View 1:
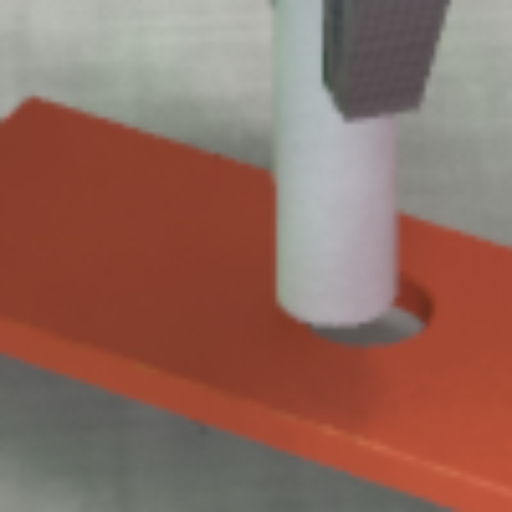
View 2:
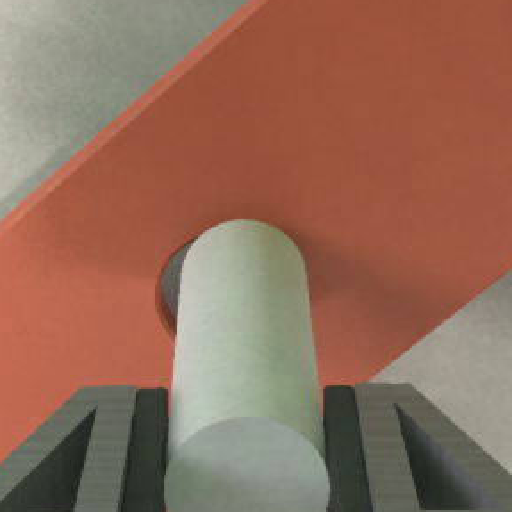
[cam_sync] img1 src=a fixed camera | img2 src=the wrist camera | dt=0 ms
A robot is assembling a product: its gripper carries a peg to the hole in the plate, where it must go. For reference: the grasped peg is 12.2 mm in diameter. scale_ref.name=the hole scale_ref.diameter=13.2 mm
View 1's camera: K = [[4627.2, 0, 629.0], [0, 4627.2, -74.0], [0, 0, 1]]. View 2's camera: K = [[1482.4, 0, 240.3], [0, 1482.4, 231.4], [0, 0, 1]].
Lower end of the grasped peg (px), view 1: [336, 291]
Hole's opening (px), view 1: [366, 306]
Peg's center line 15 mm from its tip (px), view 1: [336, 167]
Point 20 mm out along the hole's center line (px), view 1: [367, 140]
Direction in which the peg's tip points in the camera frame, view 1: [-0.03, 0.86, 0.51]
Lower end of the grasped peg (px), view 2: [243, 277]
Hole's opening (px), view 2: [225, 297]
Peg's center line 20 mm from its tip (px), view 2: [245, 371]
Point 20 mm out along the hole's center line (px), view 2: [223, 392]
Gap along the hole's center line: 1.2 mm
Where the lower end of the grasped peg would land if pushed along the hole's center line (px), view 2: [243, 272]
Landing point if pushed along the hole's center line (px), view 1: [336, 301]
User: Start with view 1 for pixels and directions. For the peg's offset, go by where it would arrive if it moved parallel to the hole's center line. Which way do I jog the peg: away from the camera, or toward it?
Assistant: toward
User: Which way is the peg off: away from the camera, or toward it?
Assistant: away
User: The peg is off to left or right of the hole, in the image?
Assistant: Left
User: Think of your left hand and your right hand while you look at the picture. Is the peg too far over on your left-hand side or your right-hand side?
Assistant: It's too far over on the left-hand side.
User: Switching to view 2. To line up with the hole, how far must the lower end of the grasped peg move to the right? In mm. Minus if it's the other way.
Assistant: -1.8
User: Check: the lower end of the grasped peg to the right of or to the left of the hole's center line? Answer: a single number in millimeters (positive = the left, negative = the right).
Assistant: -1.8
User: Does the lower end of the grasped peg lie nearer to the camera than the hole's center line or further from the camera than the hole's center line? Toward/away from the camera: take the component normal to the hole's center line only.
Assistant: Nearer
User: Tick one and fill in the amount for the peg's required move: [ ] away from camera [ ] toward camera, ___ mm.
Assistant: Away from camera, 2.7 mm
